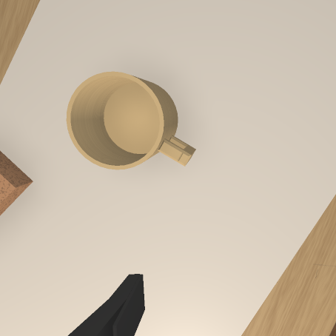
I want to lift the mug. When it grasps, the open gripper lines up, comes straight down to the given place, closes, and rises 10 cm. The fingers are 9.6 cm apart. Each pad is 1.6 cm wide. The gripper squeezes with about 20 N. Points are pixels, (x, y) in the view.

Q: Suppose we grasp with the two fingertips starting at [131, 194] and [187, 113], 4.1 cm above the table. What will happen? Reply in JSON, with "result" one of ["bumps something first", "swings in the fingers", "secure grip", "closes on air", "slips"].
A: {"result": "secure grip"}
